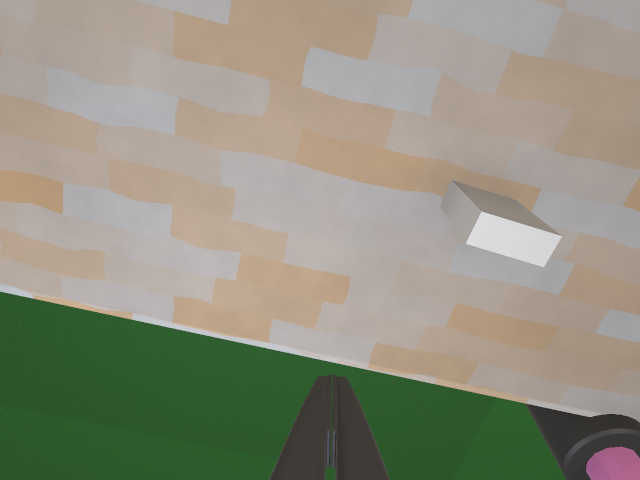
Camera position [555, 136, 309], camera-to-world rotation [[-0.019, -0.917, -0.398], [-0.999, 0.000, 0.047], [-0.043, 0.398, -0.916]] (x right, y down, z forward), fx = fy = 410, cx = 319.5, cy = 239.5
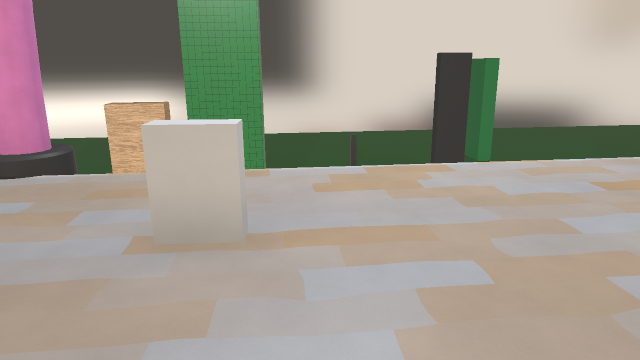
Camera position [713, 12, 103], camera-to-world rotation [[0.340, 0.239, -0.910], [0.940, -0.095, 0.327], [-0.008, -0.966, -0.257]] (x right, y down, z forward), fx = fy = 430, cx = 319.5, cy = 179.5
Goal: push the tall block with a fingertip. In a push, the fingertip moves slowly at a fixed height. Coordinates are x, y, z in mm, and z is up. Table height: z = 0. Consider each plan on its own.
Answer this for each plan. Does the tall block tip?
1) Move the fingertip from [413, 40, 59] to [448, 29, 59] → Yes.
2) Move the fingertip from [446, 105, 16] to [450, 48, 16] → No.
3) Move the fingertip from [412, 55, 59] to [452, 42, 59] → Yes.
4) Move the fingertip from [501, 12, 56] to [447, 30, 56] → Yes.
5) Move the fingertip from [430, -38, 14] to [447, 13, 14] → No.
